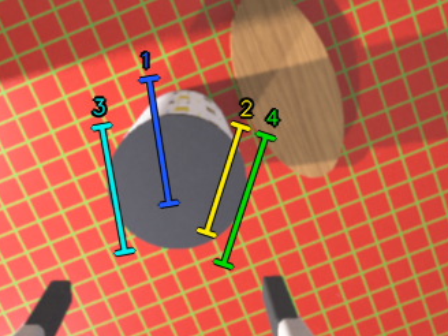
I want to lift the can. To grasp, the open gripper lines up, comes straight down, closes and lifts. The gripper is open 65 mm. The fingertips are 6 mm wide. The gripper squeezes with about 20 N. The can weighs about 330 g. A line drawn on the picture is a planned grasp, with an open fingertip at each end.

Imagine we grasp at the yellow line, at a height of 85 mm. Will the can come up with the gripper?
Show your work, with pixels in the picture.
Open fingertips: (206, 232) and (240, 126)
Way in: clear.
The fingers overlap it by 37 mm from their tips.
They meet a corner or a slope.
That's too steep for friction to hold.
Answer: No
